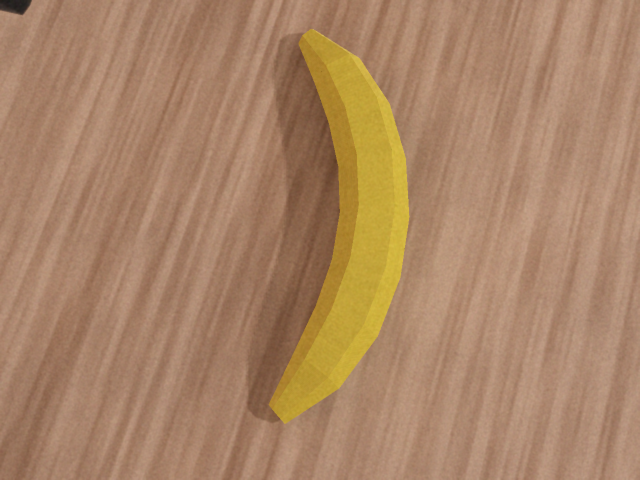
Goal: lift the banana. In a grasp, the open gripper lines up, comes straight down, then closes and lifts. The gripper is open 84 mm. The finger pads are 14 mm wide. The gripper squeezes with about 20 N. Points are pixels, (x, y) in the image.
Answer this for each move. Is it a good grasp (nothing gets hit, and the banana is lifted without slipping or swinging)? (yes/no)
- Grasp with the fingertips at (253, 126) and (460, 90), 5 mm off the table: yes
